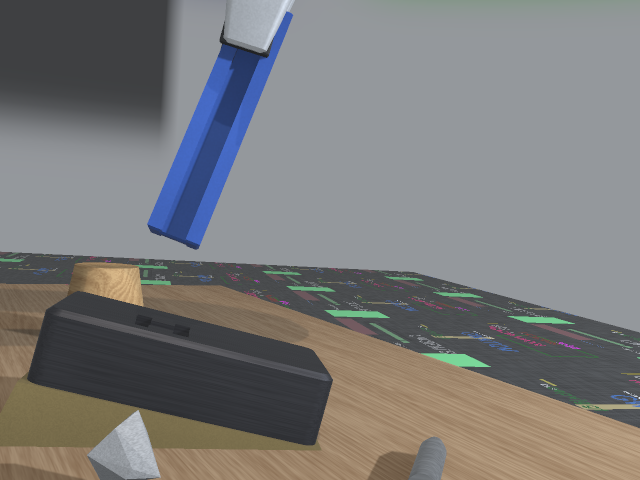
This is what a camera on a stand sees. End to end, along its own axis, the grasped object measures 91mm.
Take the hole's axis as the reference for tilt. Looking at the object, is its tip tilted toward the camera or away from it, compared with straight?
toward

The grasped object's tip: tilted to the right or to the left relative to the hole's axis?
Left

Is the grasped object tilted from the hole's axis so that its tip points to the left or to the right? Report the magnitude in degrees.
7° left

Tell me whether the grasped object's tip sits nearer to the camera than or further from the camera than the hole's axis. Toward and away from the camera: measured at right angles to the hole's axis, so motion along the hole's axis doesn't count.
Further

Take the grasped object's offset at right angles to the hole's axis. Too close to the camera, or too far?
Too far.

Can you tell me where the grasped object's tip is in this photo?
[173, 239]

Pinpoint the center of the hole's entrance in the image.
[162, 325]

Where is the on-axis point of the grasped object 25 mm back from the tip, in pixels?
[199, 174]

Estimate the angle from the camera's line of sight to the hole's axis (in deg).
80

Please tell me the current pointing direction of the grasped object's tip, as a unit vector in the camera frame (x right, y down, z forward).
[-0.35, 0.92, -0.15]

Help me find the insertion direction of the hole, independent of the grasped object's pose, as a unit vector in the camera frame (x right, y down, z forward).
[-0.27, 0.96, 0.01]

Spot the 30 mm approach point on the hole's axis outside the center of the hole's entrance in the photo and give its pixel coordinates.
[185, 241]

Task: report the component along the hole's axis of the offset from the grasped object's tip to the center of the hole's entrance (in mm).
29

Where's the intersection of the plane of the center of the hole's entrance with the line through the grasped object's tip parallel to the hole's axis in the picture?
[150, 319]

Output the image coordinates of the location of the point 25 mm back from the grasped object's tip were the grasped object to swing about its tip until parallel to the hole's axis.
[192, 170]

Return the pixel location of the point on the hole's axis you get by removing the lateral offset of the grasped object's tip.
[184, 243]

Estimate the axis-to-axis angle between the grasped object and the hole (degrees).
10
